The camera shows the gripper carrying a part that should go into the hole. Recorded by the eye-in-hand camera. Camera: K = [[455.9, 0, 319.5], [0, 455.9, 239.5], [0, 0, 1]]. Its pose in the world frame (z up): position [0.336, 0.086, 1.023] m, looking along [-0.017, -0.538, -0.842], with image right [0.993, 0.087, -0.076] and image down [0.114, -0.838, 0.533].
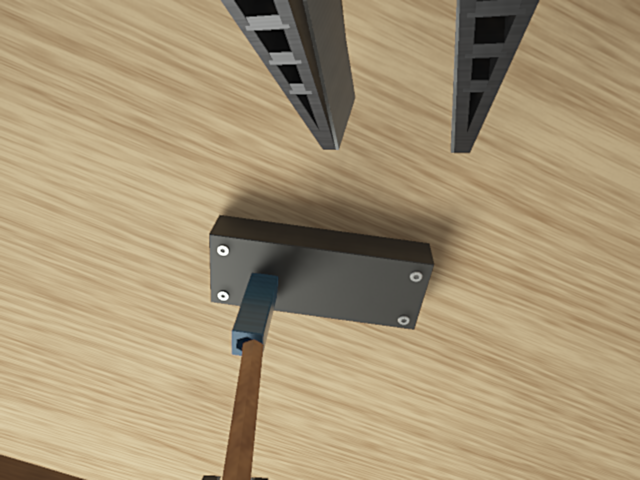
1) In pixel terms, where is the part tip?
[253, 348]

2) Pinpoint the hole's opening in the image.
[246, 345]

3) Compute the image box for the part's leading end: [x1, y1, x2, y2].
[242, 339, 263, 357]

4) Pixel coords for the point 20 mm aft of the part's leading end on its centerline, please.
[247, 394]

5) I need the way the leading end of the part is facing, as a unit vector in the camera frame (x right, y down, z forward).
[-0.05, -0.43, 0.90]

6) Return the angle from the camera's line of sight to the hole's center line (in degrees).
47

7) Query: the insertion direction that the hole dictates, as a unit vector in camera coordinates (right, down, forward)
[0.08, -0.53, 0.84]

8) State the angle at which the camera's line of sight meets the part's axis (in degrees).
39

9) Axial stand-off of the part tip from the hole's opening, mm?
0.8 mm

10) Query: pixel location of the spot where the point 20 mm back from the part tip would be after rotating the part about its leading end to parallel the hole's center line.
[239, 399]

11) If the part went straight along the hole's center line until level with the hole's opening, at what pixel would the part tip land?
[253, 347]

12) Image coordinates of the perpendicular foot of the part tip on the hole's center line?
[246, 346]

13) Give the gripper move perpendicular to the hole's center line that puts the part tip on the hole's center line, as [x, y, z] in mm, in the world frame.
[-2.2, 0.5, 0.0]

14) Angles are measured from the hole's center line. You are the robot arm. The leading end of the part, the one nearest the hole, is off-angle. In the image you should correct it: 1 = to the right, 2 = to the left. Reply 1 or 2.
1

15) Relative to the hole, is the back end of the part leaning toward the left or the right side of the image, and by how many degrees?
Toward the right side, 5 degrees

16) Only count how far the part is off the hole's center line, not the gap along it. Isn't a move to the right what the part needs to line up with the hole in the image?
No

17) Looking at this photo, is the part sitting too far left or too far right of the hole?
It's sitting too far right.

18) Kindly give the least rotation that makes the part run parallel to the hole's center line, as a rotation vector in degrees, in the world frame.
[7, -7, 0]

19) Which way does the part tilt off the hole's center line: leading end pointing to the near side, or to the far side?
far side

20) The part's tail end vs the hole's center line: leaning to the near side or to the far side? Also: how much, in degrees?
9° to the near side

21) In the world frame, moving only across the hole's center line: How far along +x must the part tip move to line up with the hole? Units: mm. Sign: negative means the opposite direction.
-2.2

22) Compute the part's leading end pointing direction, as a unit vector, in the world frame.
[-0.11, -0.13, -0.99]

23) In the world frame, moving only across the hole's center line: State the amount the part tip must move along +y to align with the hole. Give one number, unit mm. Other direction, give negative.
0.5
